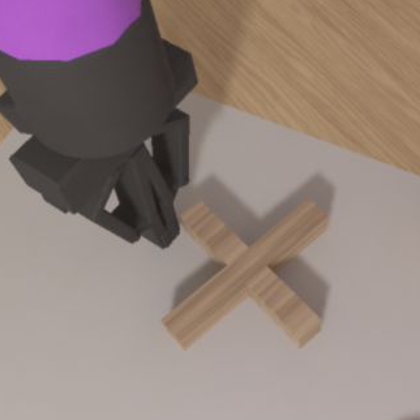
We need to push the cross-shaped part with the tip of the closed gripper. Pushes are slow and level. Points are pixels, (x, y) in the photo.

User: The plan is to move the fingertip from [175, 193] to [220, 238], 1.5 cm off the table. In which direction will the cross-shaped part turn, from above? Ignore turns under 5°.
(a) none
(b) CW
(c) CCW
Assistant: a
